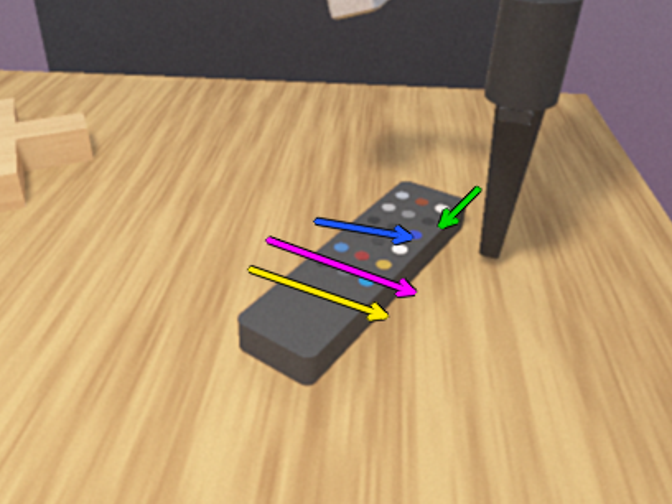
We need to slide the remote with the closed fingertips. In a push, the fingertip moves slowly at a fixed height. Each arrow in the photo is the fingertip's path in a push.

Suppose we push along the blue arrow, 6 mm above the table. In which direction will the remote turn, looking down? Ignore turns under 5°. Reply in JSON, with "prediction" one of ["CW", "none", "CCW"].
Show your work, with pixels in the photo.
The push goes from (317, 221) to (409, 237).
In the photo, it goes mostly right.
The center of mass is at (365, 265). Projected to the push's height, it's at (364, 269).
The push's line passes above the center of mass.
Pushing right, above the center of mass, turns it clockwise.
Answer: {"prediction": "CW"}
